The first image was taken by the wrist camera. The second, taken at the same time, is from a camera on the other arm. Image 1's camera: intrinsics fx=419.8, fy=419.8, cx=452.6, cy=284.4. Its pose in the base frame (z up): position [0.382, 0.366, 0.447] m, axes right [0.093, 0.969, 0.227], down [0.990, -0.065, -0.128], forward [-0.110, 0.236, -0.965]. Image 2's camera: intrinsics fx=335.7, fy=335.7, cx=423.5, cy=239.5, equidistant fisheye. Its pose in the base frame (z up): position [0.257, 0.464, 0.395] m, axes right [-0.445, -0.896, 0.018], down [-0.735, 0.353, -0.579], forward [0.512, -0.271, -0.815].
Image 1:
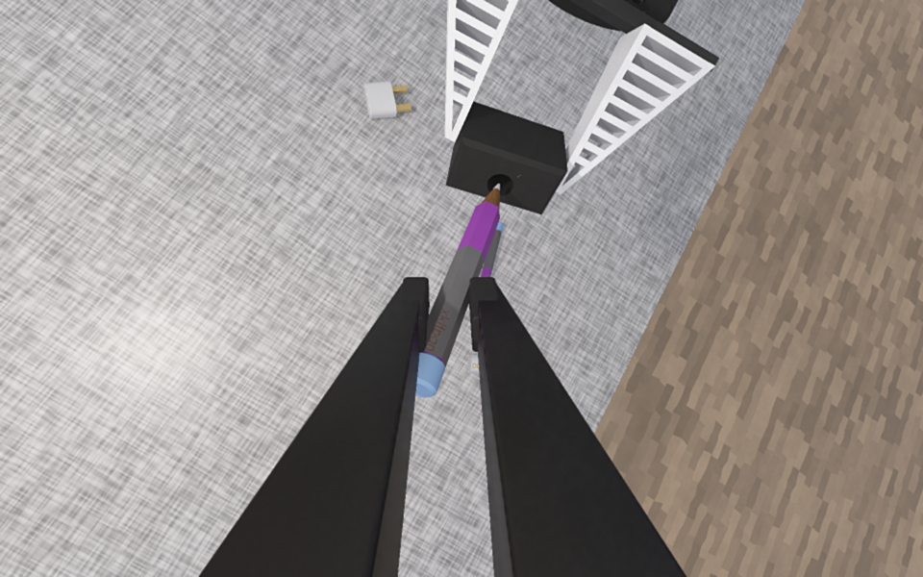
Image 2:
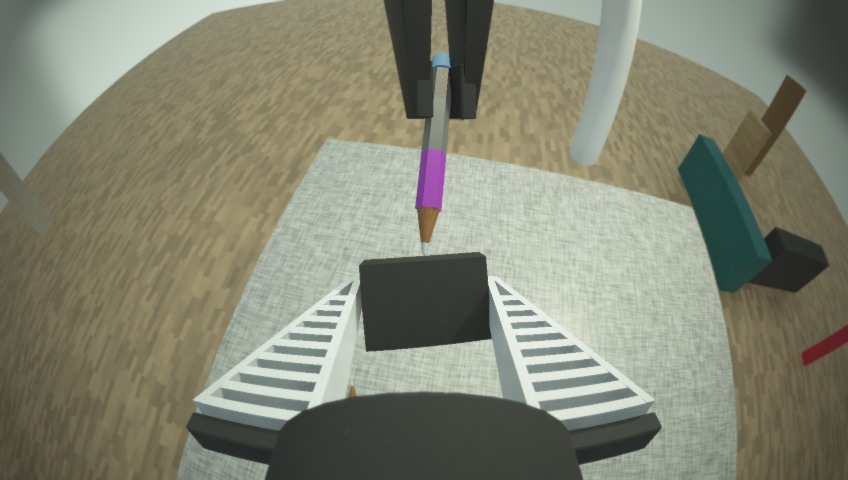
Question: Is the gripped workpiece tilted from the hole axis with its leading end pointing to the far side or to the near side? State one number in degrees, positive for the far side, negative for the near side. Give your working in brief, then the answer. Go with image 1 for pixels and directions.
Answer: Leading end at (498,184)
50 mm back along its center line: (465,267)
If it were straight, that would be at (492,271)
The difference has a component of 0.2 px to the far side
At about 1.89 px/mm, that's 0.2 / 1.89 = 0.1 mm
Its back end leans asin(0.1 / 50) = 0° that way
Answer: 0

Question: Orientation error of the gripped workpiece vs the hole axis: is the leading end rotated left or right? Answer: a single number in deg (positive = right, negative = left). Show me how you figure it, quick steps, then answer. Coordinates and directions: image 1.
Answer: Leading end at (498,184)
50 mm back along its center line: (465,267)
If it were straight, that would be at (492,271)
The difference has a component of 27.1 px left
At about 2.82 px/mm, that's 27.1 / 2.82 = 9.6 mm
Its back end leans asin(9.6 / 50) = 11° that way, so its leading end points right
Answer: 11

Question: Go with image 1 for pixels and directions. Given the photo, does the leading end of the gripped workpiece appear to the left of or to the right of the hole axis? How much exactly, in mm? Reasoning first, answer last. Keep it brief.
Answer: Leading end at (498,184), hole at (500,185)
Gap along the axis ≈ 1.1 mm
Pushed straight in, it lands at (498,183)
Its miss has a component of 1.2 px left
Scale that way ≈ 2.33 px/mm
Offset = 1.2 / 2.33 = 0.5 mm
Answer: left, 0.5 mm
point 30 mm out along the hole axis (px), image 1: (496,232)
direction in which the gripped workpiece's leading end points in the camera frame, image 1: [0.30, -0.74, 0.61]
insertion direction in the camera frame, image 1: [0.11, -0.76, 0.64]
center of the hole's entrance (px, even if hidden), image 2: (421,257)
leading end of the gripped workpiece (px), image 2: (423,254)
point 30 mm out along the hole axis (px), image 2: (416,185)
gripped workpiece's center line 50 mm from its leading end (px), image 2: (435,141)
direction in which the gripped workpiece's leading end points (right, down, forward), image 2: [-0.10, 0.98, -0.18]
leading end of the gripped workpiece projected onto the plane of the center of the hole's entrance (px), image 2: (423,257)

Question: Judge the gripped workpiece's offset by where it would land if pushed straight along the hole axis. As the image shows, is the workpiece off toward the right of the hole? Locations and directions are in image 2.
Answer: Yes

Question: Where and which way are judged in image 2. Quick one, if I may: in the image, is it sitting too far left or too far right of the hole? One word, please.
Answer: right
